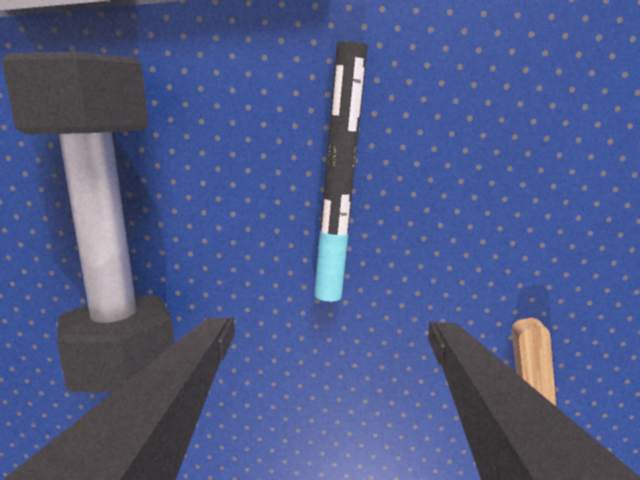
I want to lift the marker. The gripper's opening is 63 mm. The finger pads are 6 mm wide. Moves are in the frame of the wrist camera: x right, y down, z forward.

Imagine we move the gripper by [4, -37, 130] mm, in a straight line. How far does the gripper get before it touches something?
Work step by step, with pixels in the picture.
Path of the gripper's tip: [331, 327] to [332, 226]
Height above the table: 126 mm to -9 mm
After 126 mm, a finger hits the table at [386, 226].
Answer: About 126 mm
